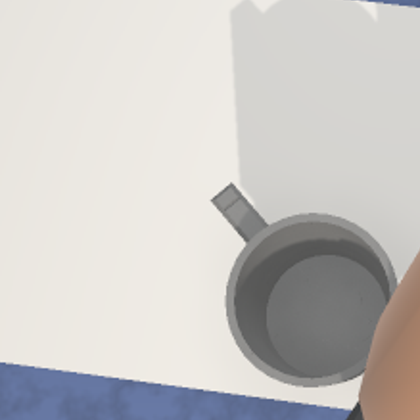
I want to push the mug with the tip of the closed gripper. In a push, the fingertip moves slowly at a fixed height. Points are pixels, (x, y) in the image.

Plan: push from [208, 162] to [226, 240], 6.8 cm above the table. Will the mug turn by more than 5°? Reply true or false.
true

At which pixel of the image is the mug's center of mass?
[312, 298]

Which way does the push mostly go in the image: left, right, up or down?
down
